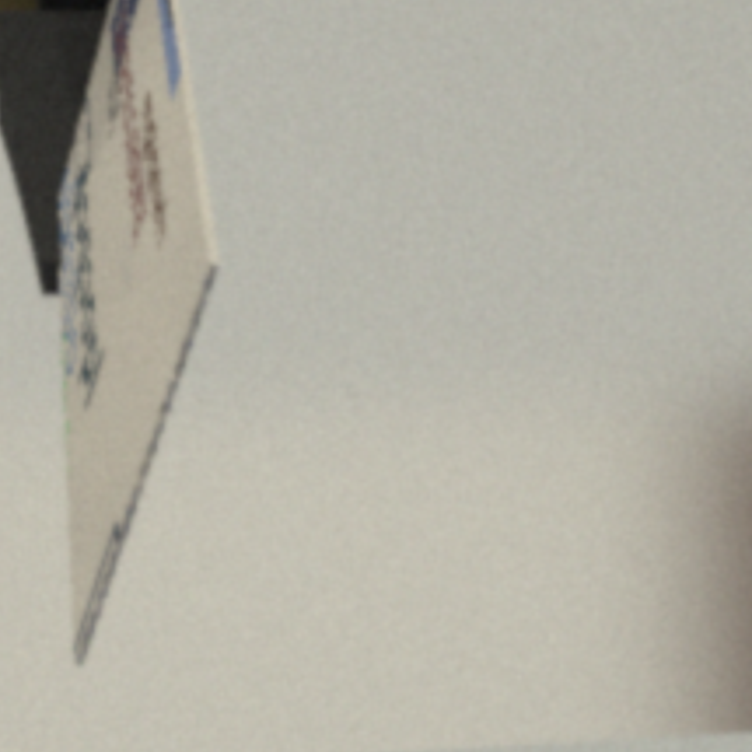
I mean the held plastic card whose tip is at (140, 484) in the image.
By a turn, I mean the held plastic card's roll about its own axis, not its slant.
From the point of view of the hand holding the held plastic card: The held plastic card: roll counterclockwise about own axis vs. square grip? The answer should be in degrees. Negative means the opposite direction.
+13.7

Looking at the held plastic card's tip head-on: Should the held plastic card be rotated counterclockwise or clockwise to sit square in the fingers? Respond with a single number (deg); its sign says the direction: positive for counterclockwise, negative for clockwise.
+13.7
